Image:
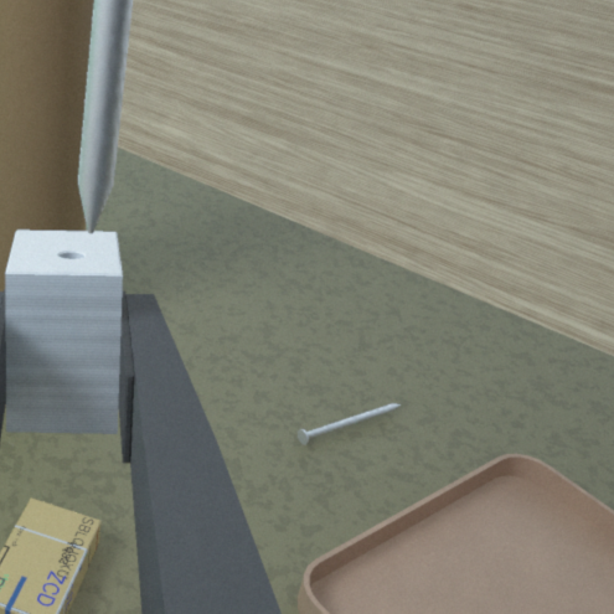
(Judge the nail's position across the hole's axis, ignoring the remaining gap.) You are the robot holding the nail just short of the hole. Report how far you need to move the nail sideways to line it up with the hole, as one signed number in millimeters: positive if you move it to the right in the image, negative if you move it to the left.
-3 mm
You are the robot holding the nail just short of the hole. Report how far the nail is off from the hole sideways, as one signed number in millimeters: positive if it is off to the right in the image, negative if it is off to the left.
+3 mm
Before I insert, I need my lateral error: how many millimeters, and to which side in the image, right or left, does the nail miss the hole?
3 mm, right
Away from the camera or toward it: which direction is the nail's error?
Toward the camera.
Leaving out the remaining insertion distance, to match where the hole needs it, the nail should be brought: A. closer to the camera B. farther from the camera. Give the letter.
B
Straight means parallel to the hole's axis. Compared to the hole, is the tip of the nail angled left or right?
Left.
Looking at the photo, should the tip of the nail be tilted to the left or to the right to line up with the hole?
To the right.
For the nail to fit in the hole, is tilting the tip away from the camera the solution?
No
